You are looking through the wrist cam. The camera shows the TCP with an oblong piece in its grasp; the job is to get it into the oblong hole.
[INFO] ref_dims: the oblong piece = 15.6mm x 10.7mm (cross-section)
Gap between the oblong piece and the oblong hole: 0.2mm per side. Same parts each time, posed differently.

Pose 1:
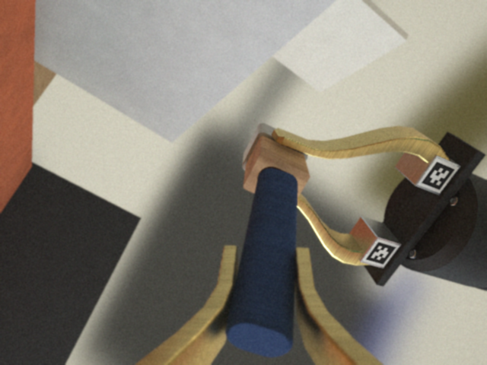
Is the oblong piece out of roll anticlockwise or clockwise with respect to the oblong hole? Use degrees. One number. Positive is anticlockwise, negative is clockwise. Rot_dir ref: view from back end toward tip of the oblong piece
+9
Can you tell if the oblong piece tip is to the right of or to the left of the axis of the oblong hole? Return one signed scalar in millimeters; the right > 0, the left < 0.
+1
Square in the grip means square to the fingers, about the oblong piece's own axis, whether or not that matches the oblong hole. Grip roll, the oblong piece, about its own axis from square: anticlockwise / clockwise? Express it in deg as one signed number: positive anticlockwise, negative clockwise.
-17
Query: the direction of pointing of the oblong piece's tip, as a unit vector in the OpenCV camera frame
[0.13, -0.49, 0.86]

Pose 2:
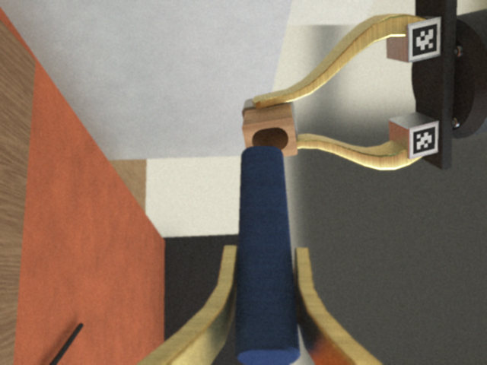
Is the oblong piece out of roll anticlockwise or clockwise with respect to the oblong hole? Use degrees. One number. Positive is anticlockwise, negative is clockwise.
-10
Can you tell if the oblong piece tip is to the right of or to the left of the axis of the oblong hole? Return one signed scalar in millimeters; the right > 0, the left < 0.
-3
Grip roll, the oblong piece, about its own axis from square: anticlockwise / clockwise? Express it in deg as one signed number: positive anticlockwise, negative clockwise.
0
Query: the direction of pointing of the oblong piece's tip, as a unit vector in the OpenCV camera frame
[0.02, -0.69, 0.72]
